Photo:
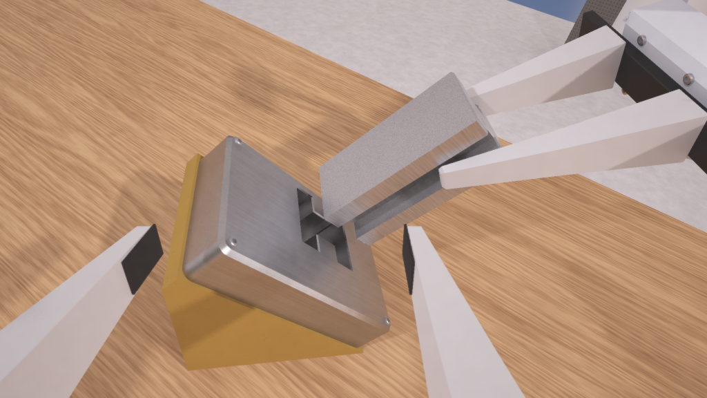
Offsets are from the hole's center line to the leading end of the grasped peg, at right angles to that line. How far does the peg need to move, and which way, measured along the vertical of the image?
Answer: 3.9 mm toward the bottom

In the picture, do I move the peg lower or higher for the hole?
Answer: Move it lower in the picture.

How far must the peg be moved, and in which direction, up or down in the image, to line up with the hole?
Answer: 3.9 mm down

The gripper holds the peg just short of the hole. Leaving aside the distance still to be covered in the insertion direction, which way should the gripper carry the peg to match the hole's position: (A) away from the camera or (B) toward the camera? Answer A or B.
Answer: B

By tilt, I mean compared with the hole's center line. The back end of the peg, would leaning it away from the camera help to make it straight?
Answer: Yes

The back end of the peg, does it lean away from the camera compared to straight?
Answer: No

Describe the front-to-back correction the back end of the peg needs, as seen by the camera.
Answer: Leaning away from the camera

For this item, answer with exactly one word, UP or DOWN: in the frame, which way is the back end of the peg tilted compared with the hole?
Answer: DOWN
